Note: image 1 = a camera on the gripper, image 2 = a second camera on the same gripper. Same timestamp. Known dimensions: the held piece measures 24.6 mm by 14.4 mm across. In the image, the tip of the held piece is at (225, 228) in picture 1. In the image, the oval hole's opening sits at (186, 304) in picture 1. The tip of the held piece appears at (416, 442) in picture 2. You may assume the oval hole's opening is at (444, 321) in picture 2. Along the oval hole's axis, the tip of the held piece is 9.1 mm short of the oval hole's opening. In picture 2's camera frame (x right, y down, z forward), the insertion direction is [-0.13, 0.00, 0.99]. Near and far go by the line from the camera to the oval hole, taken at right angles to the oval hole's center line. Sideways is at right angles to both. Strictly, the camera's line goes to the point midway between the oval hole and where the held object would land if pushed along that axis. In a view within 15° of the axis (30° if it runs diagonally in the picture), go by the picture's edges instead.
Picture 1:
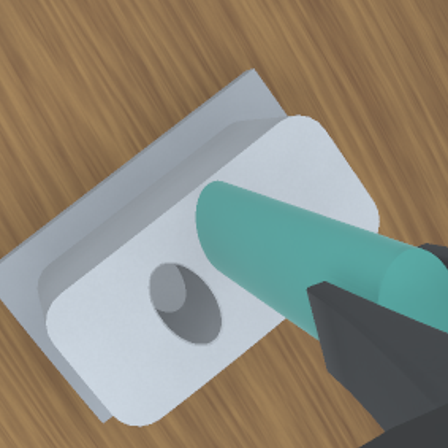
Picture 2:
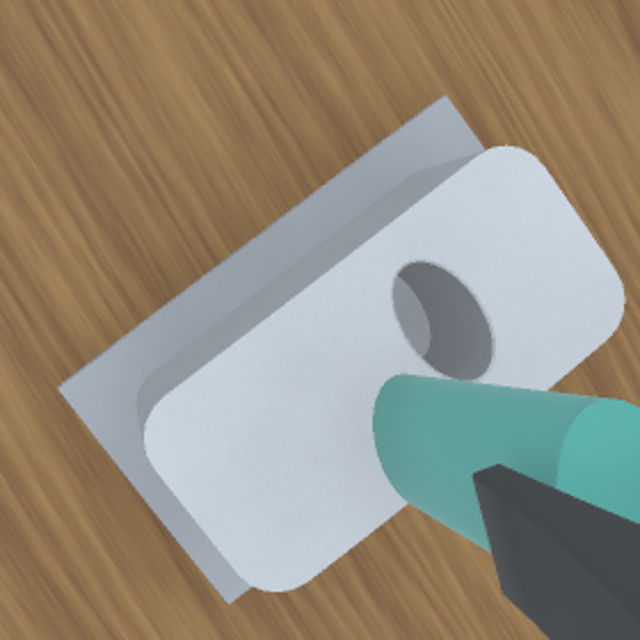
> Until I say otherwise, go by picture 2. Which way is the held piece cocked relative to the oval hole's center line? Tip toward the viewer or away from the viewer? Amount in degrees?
Away, 3.0°
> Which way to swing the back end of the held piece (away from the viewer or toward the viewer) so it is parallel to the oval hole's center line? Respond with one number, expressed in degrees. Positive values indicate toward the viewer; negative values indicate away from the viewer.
-3.0
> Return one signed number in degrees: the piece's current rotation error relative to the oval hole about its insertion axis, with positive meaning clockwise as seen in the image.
20.6
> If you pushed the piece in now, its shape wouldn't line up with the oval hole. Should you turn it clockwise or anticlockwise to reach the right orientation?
Turn it anticlockwise.
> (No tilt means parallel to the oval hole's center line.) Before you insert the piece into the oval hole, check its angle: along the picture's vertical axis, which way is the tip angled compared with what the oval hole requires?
Down
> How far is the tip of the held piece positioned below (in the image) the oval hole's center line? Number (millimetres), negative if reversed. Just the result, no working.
22
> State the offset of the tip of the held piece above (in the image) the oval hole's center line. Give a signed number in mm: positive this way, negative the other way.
-22
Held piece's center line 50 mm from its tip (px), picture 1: (305, 270)
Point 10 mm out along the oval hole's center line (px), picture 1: (195, 312)
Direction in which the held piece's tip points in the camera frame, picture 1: [-0.22, -0.06, 0.97]
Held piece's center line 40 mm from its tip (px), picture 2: (480, 465)
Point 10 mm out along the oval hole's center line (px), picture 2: (460, 324)
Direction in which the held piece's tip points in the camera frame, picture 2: [-0.09, 0.06, 0.99]
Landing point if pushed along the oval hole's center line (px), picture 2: (403, 435)
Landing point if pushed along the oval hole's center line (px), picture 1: (215, 225)
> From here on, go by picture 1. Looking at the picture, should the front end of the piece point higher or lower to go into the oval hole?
lower
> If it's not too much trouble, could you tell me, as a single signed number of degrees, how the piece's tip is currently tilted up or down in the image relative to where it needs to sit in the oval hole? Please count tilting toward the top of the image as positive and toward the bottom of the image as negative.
+1.7°
